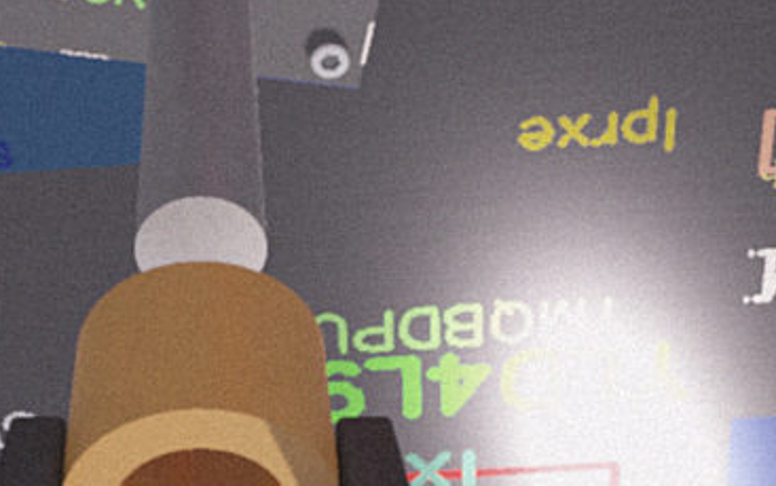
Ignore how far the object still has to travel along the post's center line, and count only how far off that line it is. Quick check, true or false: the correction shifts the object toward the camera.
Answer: True
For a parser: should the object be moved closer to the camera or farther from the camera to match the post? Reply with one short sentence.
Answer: It should be moved closer to the camera.
